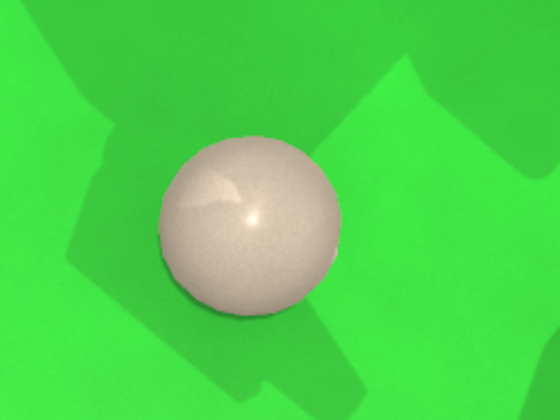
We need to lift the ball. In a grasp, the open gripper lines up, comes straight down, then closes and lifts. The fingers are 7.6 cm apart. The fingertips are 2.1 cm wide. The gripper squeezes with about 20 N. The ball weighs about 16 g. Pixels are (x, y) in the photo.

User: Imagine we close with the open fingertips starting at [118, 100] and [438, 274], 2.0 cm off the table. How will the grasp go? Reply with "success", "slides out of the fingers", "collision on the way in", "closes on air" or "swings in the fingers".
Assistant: success
